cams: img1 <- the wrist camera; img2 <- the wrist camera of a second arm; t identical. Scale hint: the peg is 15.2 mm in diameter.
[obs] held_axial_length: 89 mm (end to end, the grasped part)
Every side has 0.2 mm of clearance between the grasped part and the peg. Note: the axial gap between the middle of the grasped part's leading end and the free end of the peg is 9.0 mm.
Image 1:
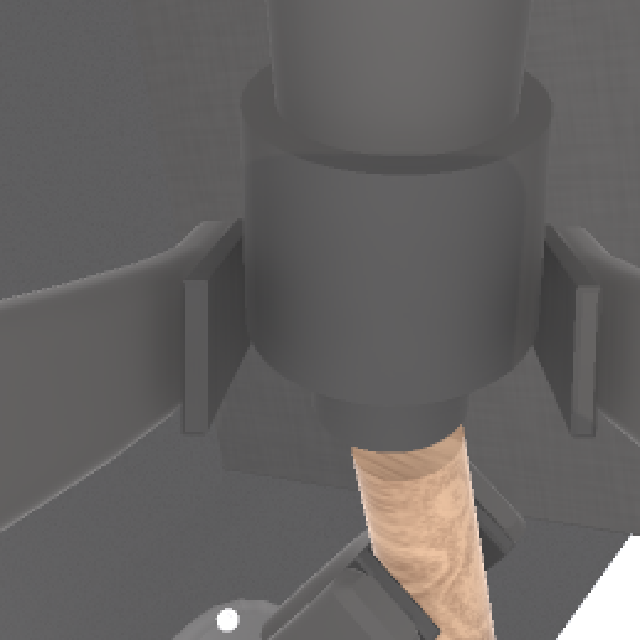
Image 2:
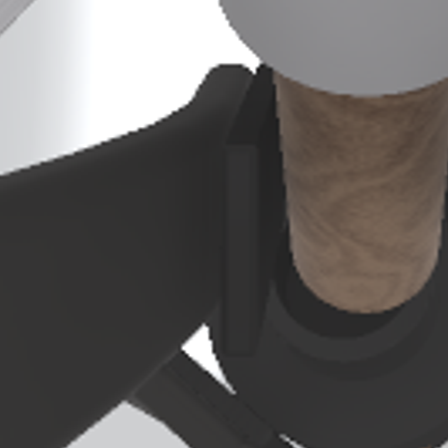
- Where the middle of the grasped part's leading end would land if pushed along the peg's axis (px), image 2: (343, 233)

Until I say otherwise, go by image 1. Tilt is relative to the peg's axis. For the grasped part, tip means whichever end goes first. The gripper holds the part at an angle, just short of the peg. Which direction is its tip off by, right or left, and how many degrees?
Left, 9 degrees

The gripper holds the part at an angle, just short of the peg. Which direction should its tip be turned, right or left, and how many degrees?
Right, 9 degrees
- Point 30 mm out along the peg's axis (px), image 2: (364, 335)
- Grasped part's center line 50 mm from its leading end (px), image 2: (376, 343)
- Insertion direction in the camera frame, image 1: [0.12, 0.89, 0.45]
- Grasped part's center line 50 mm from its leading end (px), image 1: (399, 34)
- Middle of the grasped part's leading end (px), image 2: (344, 265)
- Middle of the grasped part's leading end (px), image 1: (391, 398)
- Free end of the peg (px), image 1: (407, 440)
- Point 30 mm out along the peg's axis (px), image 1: (373, 249)
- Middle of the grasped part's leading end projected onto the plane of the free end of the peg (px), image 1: (401, 452)

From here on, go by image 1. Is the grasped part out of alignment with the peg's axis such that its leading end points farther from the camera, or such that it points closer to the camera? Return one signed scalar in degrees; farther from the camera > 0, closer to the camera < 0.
+3

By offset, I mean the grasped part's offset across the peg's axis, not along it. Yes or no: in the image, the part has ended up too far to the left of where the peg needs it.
Yes

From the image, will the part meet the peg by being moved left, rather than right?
No

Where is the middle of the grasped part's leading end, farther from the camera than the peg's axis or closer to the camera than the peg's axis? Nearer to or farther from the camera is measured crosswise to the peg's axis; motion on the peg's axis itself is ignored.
Closer

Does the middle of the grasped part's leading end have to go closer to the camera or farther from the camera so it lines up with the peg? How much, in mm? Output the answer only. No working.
Farther, 2 mm
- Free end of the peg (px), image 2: (365, 240)
